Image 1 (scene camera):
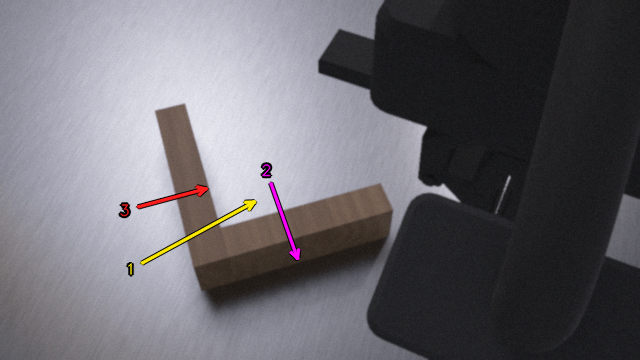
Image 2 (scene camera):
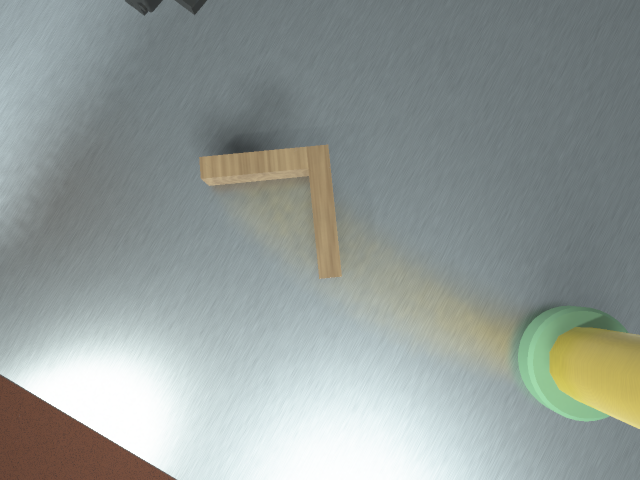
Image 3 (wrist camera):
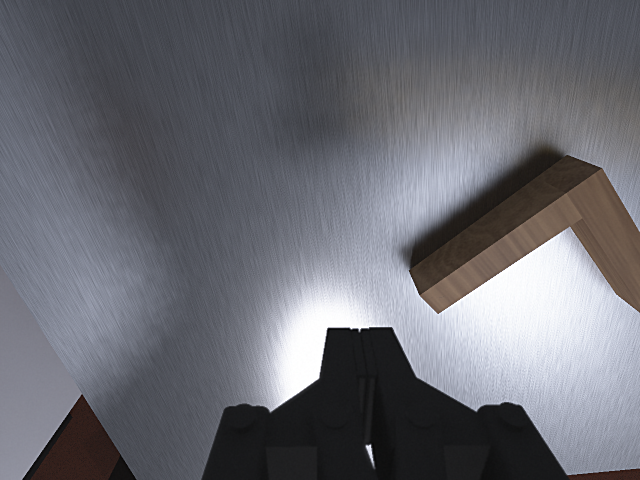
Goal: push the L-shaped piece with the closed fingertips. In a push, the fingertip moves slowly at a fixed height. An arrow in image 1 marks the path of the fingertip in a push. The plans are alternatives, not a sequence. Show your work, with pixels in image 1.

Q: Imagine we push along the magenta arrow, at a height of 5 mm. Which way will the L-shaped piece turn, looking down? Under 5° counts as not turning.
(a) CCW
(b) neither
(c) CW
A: Center of mass: (243, 209)
Path: (271, 183) to (297, 258)
Looking along the push, its line passes 20 mm left of the center of mass.
Pushing on the left turns it clockwise.
Answer: c

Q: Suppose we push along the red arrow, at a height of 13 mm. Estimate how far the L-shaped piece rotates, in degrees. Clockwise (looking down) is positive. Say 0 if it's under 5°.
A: Center of mass: (243, 209)
Path: (138, 206) to (205, 188)
Looking along the push, its line passes 20 mm left of the center of mass.
Pushing on the left turns it clockwise.
Answer: 15
